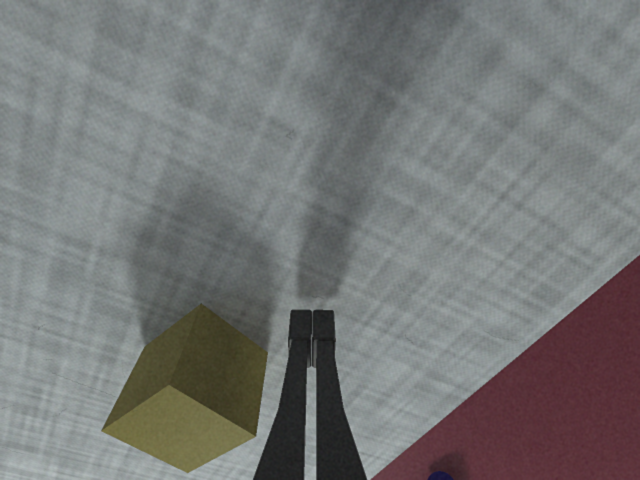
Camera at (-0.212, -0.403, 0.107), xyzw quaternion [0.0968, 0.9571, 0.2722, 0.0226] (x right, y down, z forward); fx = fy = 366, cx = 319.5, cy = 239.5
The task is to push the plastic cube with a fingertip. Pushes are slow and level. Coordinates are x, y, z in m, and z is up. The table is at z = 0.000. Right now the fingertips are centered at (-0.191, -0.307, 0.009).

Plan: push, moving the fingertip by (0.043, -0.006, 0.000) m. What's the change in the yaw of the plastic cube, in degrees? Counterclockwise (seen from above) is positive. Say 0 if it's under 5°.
32

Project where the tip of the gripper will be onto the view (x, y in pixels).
(195, 330)

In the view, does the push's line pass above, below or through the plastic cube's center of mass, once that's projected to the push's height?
Above it

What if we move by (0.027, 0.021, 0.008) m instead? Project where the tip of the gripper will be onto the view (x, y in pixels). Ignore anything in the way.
(254, 388)

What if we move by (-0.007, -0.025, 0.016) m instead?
(317, 296)
